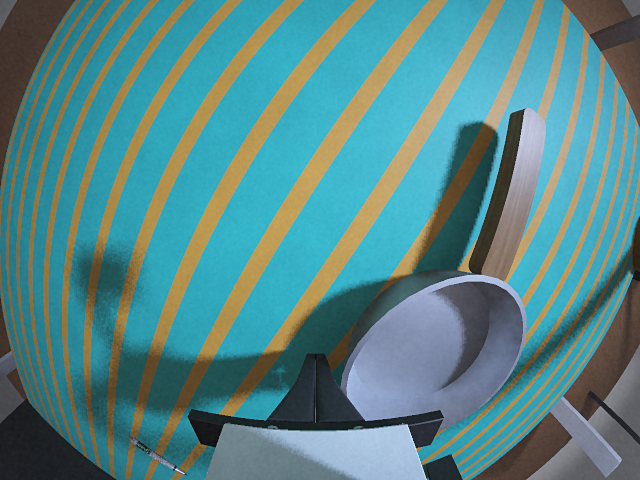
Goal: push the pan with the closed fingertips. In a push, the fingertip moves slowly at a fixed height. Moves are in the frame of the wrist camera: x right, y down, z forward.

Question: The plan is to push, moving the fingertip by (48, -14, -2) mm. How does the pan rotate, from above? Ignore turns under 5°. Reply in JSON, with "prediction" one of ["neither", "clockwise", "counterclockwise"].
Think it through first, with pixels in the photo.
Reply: The push goes from (315, 355) to (393, 333).
In the photo, it goes mostly right.
The center of mass is at (438, 342).
The push's line passes above the center of mass.
Pushing right, above the center of mass, turns it clockwise.
Answer: {"prediction": "clockwise"}

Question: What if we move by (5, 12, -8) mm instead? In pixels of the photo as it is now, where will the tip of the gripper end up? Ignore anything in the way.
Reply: (324, 377)

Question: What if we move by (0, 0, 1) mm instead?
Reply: (315, 354)

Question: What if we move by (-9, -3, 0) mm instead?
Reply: (301, 350)

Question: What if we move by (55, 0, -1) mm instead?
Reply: (400, 352)

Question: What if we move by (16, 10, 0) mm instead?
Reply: (340, 369)
